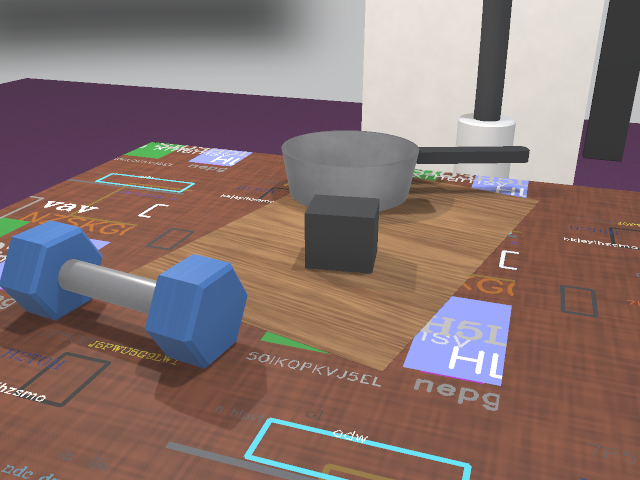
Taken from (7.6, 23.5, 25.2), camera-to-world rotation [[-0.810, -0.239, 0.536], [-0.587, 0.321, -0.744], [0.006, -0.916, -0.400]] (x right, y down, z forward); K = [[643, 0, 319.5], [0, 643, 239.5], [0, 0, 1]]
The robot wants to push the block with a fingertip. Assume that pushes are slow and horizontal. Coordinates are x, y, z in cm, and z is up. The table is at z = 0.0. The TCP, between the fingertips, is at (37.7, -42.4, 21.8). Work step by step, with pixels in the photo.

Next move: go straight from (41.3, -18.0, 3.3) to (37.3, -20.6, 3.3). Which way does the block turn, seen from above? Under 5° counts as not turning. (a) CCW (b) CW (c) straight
Center of mass: (342, 232)
Path: (285, 225) to (338, 226)
The line of the push goes through the center of mass.
That leaves almost no lever to turn it.
Answer: c
